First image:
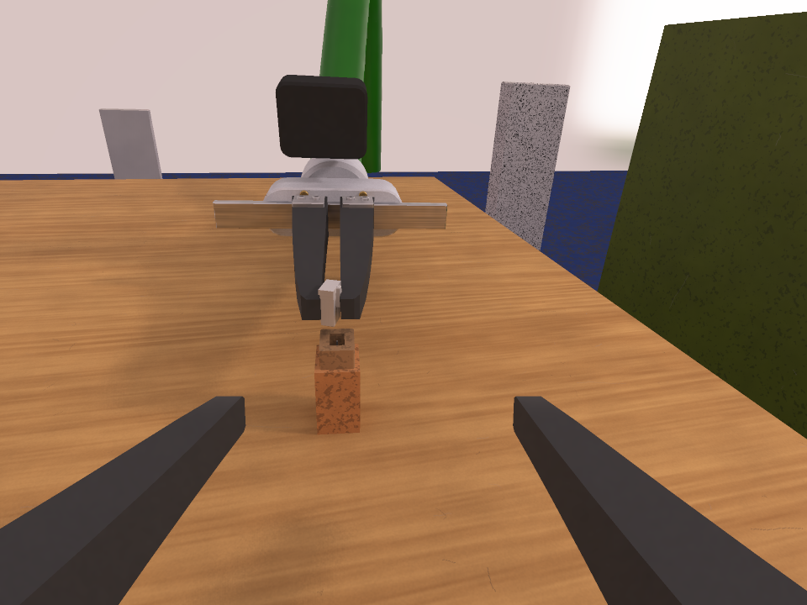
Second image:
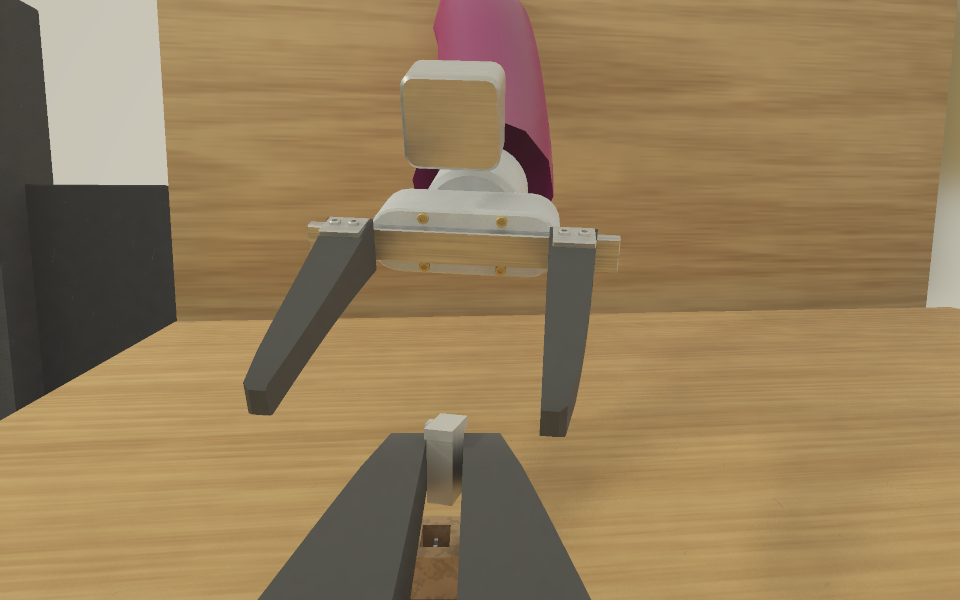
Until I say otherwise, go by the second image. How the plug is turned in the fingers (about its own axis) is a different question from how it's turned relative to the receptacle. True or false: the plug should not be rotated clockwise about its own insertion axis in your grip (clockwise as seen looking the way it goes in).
True
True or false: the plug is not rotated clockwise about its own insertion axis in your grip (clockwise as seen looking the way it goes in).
False
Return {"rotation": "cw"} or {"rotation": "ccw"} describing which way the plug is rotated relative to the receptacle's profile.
{"rotation": "cw"}
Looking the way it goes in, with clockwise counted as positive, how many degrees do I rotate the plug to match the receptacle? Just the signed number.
-16.4
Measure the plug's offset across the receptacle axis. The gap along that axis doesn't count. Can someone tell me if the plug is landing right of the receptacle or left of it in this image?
It's landing right of it.
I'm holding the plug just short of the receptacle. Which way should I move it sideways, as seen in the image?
Left.
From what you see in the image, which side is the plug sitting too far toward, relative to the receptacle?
The right
